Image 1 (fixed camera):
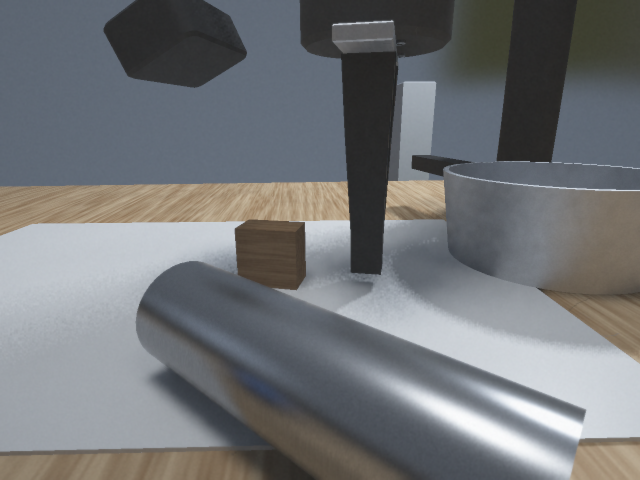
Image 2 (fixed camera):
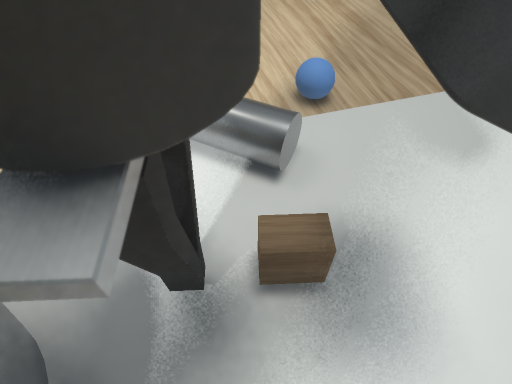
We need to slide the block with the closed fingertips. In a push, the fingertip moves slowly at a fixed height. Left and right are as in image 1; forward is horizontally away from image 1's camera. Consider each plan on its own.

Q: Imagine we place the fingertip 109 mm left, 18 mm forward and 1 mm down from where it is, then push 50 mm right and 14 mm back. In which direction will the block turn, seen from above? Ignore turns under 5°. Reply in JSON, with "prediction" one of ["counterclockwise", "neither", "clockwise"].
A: {"prediction": "neither"}

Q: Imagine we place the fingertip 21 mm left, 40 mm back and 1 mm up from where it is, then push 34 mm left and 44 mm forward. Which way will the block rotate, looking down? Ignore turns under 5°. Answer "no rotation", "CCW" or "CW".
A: CCW

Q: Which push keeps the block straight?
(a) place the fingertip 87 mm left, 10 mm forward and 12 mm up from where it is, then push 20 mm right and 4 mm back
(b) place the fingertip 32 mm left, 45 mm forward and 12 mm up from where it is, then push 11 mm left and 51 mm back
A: (a)
